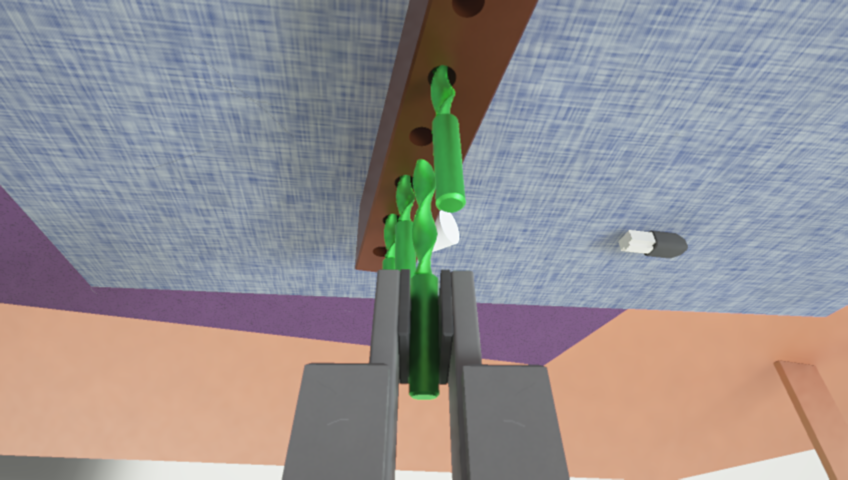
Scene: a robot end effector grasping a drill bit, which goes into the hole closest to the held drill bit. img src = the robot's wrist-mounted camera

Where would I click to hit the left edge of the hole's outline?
(408, 137)

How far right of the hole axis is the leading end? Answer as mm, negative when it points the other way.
0.8

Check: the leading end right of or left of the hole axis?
right

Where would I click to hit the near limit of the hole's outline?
(421, 126)

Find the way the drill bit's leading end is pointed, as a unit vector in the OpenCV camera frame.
[0.00, -0.86, 0.51]

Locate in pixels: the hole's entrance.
(421, 136)

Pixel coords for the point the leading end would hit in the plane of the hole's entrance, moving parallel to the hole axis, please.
(423, 118)

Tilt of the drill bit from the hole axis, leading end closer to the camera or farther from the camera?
closer

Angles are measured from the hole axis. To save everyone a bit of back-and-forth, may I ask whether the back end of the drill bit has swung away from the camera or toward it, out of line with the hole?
Away

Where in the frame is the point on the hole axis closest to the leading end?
(422, 184)

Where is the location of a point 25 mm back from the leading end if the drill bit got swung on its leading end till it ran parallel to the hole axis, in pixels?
(427, 234)

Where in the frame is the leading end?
(425, 166)

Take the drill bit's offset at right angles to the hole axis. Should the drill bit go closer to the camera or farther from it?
Farther

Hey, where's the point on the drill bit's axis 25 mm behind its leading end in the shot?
(424, 239)
